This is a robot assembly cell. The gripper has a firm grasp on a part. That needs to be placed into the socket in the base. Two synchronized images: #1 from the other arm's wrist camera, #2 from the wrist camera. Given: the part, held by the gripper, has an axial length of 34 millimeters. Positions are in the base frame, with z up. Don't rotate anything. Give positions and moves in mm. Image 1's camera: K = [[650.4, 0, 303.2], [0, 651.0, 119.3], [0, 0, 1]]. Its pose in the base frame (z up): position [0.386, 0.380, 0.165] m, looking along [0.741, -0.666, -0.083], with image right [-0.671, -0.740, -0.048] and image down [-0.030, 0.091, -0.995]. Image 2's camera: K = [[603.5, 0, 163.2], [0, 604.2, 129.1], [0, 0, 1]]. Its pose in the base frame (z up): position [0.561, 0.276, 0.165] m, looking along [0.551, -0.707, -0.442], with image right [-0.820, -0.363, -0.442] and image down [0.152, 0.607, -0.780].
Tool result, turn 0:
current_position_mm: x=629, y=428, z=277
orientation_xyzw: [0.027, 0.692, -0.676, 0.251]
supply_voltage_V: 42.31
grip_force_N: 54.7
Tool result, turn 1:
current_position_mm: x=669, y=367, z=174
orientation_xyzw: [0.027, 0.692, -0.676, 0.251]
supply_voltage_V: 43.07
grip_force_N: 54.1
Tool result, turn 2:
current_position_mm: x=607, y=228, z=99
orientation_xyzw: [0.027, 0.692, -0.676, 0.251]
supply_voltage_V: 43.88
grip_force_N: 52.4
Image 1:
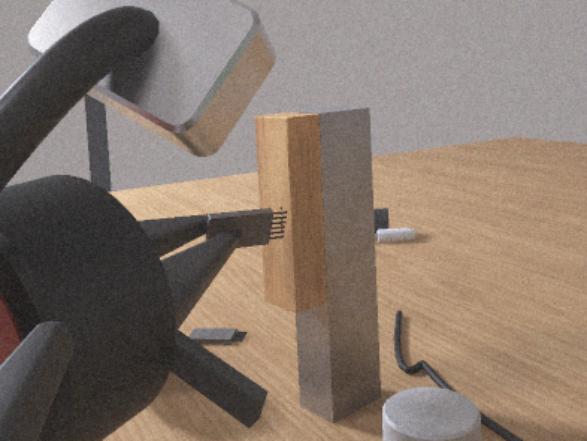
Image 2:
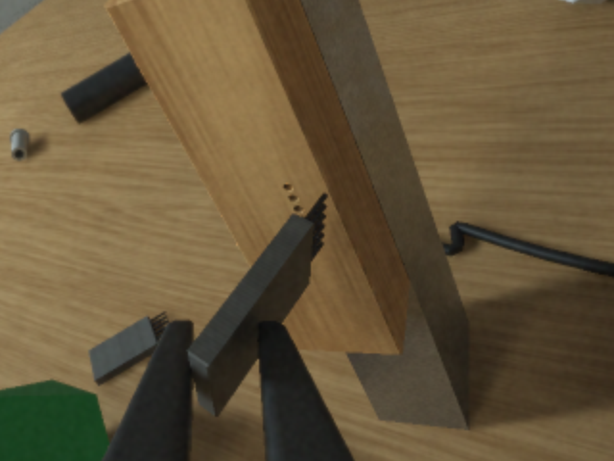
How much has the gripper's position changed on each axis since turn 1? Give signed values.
x=-62, y=-139, z=-75
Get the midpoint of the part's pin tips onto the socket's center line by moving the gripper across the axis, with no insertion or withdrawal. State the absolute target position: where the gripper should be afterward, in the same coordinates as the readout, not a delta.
x=611, y=228, z=99
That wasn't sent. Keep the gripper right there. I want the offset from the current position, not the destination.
x=0, y=0, z=0
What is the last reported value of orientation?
[0.027, 0.692, -0.676, 0.251]
